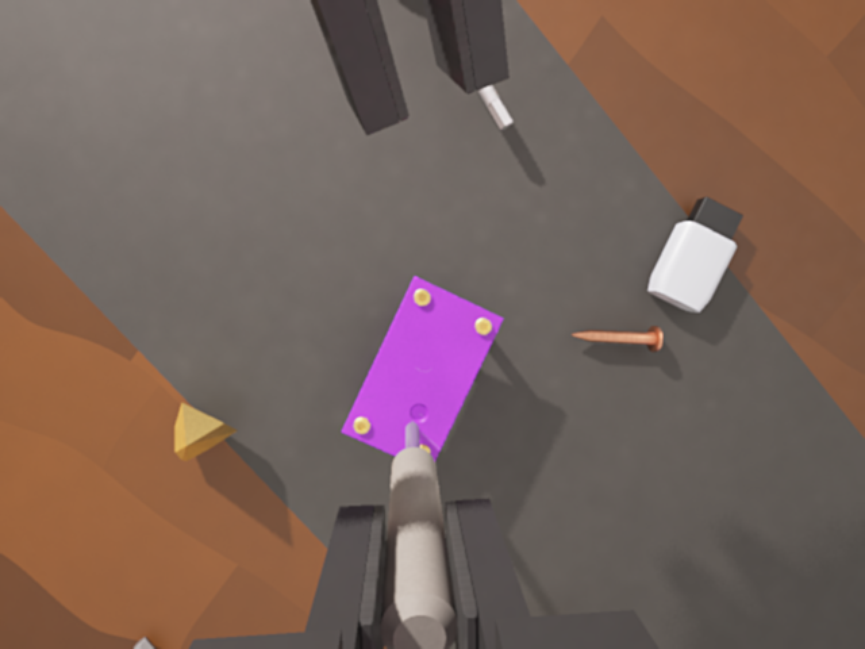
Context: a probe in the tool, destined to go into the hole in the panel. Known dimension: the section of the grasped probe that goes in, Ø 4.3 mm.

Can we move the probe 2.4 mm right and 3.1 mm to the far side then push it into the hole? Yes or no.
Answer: No. That move goes the wrong way. Swing the probe's tail end 3 degrees to the near side, pivoting on its tip. Shift the probe 2.4 mm right and 3.1 mm to the near side. Then slide it straight in.
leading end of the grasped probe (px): [412, 422]
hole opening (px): [419, 413]
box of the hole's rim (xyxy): [411, 405, 426, 420]
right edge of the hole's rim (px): [426, 413]
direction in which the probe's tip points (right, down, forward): [-0.05, -0.13, 0.99]
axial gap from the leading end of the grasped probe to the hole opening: 0.2 mm
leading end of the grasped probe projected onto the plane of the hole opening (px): [412, 421]
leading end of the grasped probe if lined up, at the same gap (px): [419, 413]
